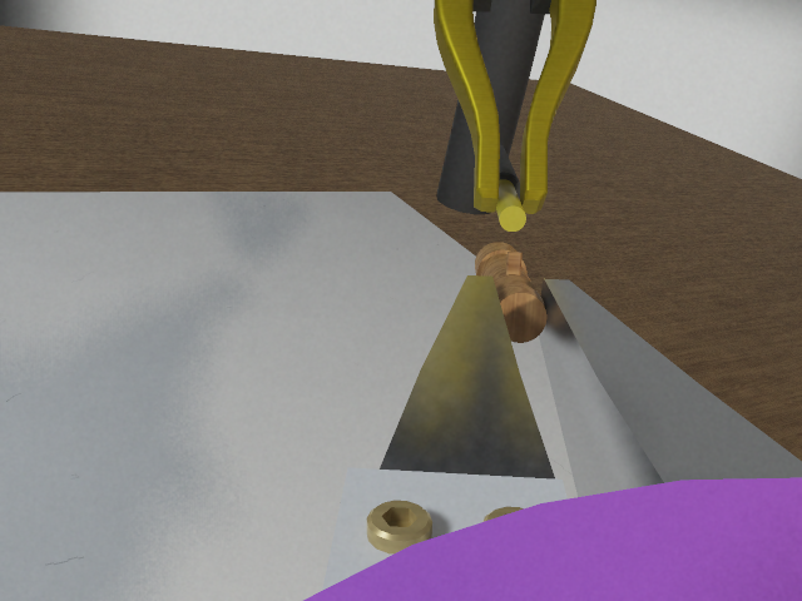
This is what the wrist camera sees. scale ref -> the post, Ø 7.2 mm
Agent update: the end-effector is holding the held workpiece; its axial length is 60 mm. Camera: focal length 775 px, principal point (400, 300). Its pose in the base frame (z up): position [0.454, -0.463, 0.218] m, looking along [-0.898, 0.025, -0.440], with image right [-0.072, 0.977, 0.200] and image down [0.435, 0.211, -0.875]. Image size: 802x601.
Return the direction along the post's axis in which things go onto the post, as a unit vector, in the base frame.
[-1.00, 0.00, -0.10]
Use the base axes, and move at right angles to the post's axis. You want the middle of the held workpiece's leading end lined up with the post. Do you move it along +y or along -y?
+y
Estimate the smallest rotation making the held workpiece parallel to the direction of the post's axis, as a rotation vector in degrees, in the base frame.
[0, 8, 2]
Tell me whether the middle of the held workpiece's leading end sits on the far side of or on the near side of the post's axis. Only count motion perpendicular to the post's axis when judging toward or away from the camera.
far side
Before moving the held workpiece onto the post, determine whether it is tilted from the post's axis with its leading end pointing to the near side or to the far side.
far side
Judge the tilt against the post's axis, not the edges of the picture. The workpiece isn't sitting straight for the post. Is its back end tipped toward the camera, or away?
Toward
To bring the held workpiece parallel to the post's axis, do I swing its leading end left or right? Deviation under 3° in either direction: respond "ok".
ok
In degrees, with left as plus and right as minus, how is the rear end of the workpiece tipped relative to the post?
-2°
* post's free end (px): (512, 219)
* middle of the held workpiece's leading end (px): (497, 264)
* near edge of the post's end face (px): (509, 206)
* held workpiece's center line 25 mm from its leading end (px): (505, 282)
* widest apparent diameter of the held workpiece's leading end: 46 px
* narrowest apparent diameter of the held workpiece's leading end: 45 px
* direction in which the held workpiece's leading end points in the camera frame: [0.05, -0.20, 0.98]
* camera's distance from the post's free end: 21.2 cm
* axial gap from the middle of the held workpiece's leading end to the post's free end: 18.6 mm
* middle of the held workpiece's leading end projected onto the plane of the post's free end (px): (493, 244)
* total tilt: 9°
